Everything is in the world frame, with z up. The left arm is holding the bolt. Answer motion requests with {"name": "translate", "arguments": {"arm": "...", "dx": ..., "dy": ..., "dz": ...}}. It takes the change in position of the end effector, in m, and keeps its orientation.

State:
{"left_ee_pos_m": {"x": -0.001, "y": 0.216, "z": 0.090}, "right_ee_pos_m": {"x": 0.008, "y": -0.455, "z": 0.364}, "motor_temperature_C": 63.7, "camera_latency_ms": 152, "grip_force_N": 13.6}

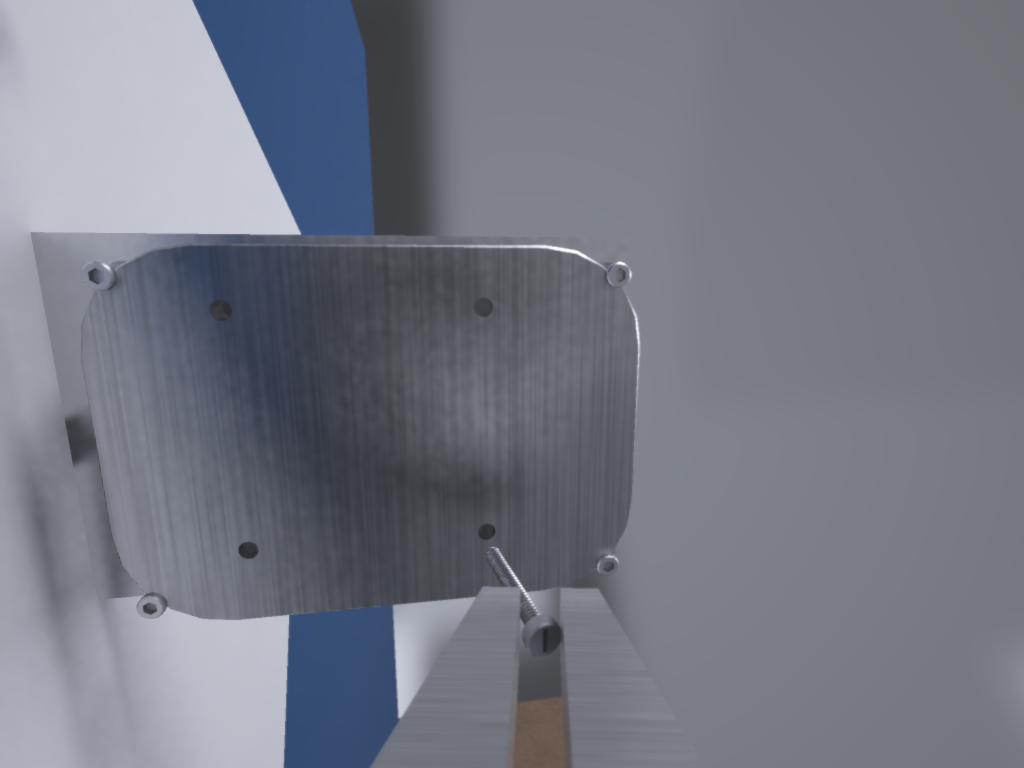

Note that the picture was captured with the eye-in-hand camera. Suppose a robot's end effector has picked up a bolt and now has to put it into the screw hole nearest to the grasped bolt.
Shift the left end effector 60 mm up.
{"name": "translate", "arguments": {"arm": "left", "dx": 0.000, "dy": 0.000, "dz": 0.060}}

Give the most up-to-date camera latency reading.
152 ms
